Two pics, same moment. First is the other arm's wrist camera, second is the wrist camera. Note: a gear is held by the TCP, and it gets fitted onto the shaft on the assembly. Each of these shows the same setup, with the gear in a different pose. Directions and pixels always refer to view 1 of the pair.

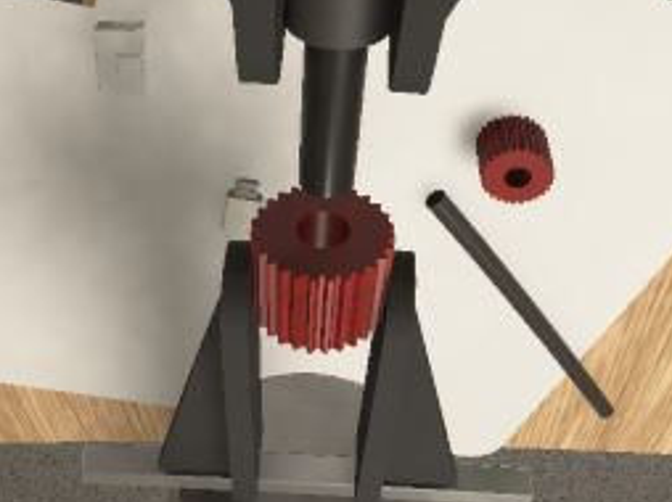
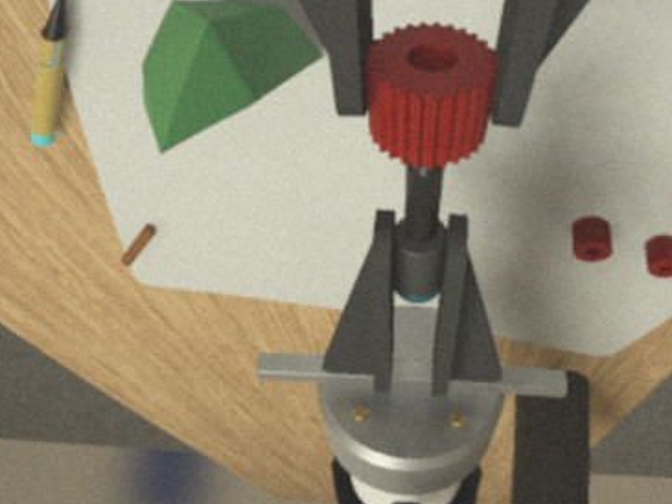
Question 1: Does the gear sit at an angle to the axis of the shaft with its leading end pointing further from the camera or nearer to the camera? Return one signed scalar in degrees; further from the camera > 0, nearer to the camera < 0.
0
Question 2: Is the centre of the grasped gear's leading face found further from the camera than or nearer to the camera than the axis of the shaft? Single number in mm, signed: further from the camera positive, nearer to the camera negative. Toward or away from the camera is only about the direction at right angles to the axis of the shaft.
0.1
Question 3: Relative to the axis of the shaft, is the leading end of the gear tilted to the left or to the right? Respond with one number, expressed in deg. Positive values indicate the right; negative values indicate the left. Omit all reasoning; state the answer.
0
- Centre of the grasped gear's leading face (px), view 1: [323, 229]
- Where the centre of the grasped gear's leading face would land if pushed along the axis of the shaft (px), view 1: [326, 186]

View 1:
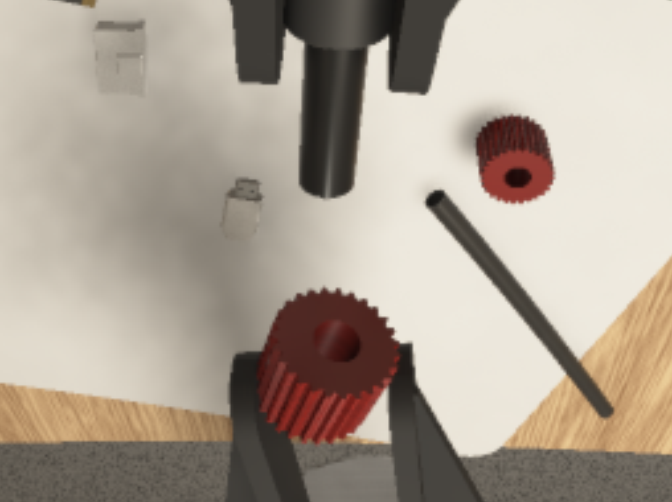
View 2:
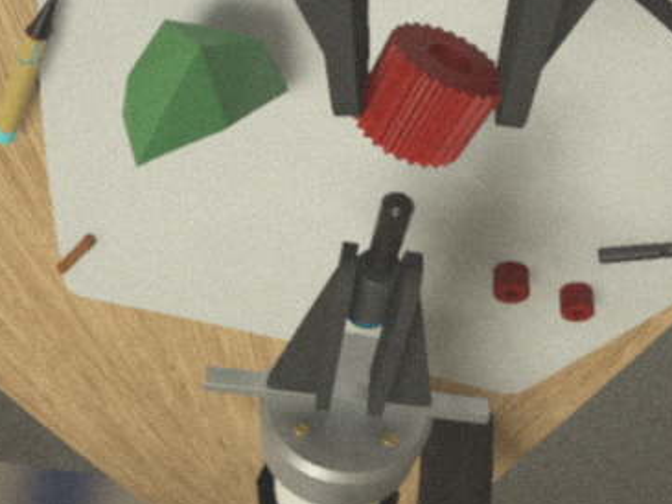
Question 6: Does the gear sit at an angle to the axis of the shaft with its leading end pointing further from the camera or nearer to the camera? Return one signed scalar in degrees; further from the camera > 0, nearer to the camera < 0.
-4
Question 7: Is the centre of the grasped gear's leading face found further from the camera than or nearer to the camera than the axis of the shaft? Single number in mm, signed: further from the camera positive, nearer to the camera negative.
-6.9
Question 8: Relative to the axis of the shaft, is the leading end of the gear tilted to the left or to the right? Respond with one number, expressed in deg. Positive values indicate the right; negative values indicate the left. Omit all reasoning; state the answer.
12
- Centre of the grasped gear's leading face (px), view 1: [337, 341]
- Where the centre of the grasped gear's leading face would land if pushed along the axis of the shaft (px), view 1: [349, 218]

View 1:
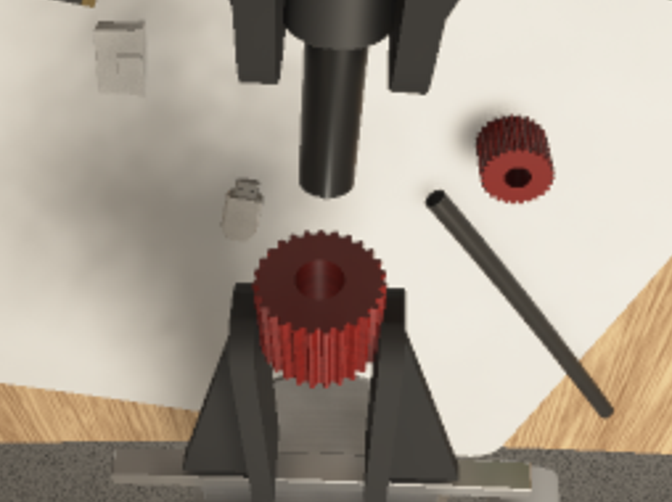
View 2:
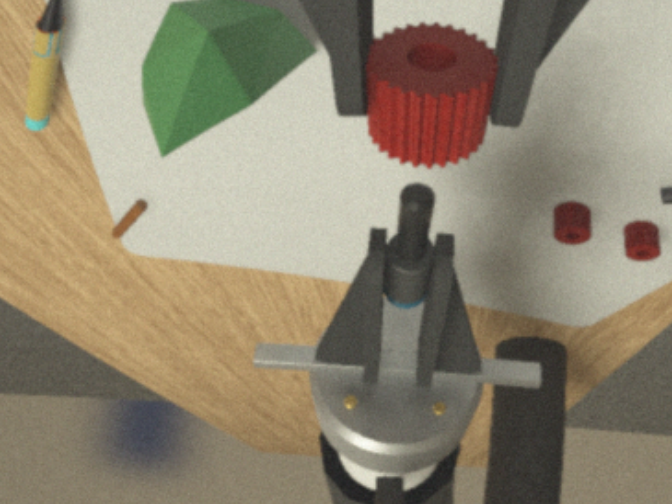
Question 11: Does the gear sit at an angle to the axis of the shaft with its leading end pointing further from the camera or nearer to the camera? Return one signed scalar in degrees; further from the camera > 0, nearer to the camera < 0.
-5
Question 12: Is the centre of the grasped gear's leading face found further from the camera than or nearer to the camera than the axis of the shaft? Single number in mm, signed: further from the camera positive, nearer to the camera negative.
1.5
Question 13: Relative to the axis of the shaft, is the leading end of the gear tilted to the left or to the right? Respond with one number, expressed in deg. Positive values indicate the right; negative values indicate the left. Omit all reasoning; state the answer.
-2
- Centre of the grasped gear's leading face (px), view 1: [319, 279]
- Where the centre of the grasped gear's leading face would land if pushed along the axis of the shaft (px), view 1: [326, 181]

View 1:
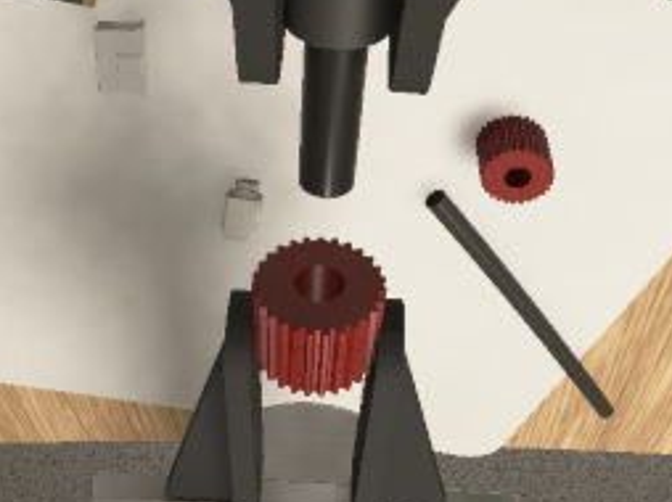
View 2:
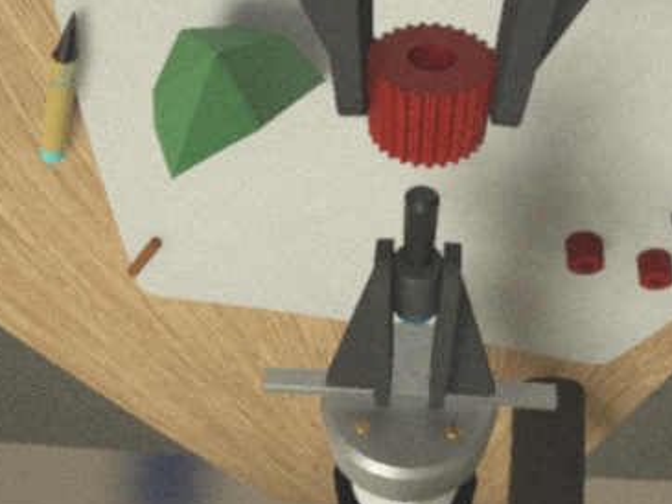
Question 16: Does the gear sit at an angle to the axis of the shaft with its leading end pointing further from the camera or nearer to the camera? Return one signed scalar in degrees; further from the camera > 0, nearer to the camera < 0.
0
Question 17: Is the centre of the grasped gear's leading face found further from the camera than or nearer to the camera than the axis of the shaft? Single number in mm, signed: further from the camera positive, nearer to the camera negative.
0.0
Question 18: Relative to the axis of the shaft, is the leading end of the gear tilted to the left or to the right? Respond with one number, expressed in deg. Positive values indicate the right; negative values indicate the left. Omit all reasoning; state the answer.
0
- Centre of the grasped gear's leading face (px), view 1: [319, 283]
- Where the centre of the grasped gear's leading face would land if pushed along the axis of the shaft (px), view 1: [326, 187]

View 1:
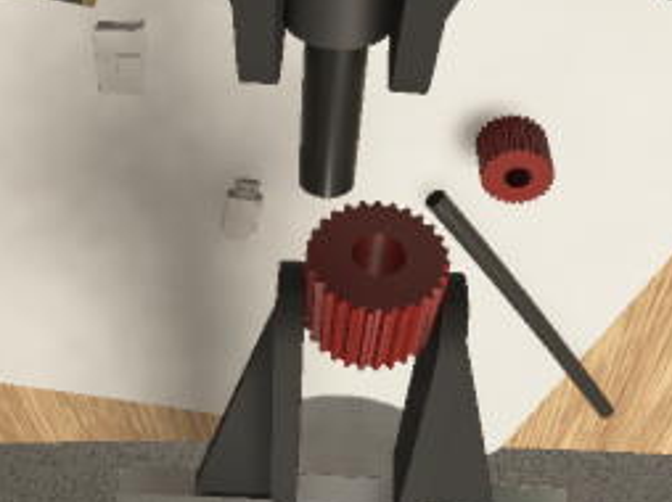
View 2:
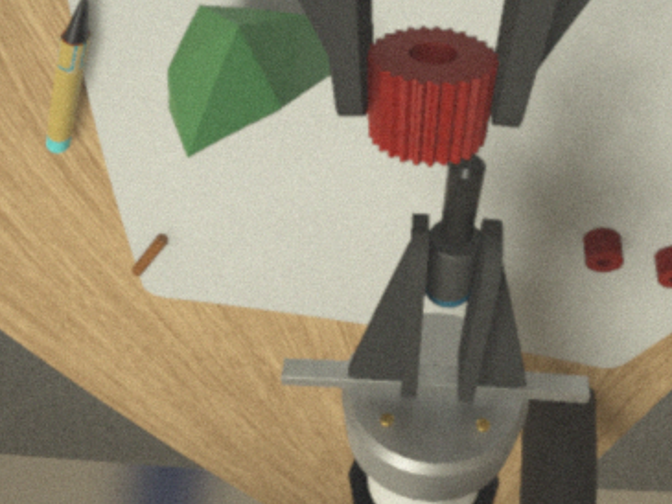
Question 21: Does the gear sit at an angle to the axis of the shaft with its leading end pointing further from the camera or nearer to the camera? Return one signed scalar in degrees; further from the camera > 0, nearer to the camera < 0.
-7
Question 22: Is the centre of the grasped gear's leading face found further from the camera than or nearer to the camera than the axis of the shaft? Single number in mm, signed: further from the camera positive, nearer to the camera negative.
-2.6
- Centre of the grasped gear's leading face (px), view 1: [378, 254]
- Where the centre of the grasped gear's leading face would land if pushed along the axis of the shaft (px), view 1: [386, 204]

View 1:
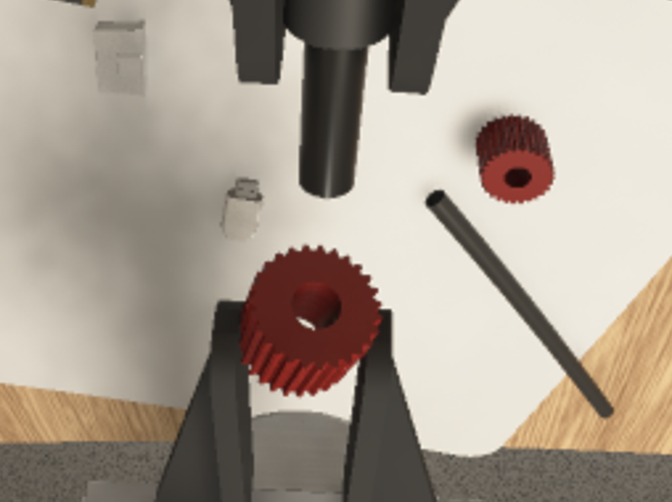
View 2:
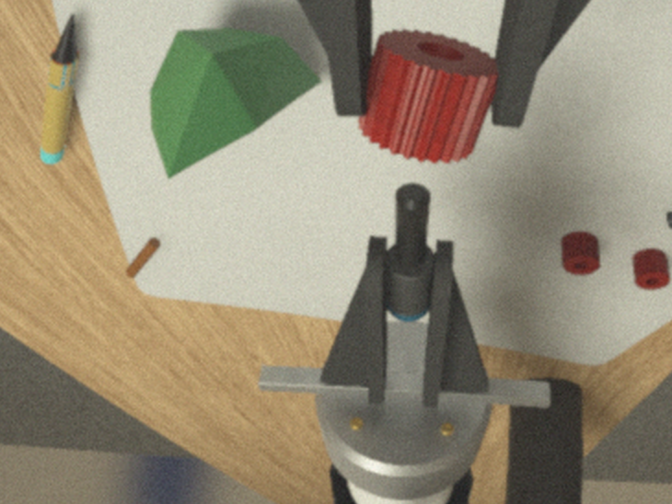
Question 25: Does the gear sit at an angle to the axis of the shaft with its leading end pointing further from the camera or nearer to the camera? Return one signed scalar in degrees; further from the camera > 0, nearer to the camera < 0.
-18
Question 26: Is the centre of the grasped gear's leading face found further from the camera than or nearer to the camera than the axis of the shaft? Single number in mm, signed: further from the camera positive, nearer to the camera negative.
-4.1
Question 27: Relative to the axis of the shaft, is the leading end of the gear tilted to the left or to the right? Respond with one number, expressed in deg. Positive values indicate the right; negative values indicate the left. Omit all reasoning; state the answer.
11
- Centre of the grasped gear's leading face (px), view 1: [316, 305]
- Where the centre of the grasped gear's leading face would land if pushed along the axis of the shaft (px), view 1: [323, 204]
